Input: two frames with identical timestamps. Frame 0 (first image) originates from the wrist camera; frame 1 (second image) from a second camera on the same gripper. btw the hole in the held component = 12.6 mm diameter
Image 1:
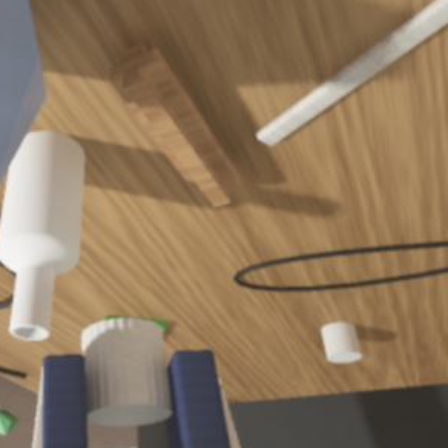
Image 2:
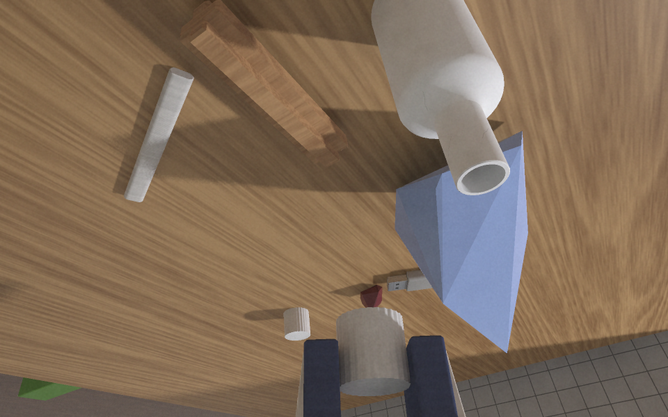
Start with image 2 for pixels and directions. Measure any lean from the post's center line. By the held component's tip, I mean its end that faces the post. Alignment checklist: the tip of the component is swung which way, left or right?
right
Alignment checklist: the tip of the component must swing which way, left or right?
left
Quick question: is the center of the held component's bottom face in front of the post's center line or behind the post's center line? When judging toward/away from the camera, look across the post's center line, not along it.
behind
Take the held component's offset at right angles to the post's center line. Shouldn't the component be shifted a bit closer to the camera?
Yes
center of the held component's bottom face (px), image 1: (122, 333)
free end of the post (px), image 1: (29, 333)
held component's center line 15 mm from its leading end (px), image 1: (128, 407)
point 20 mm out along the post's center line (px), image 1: (21, 405)
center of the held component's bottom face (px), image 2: (369, 320)
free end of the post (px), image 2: (482, 179)
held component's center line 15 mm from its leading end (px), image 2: (374, 380)
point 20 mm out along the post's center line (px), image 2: (516, 261)
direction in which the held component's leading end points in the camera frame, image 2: [-0.03, -0.81, 0.59]
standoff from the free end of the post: 14 mm
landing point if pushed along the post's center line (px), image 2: (361, 273)
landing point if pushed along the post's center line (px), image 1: (122, 276)
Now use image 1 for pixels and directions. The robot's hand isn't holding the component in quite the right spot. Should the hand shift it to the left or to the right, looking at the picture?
It should shift it to the left.
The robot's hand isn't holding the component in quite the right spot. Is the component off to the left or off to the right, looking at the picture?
It's off to the right.
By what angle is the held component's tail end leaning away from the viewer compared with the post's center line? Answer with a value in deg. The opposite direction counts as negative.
0
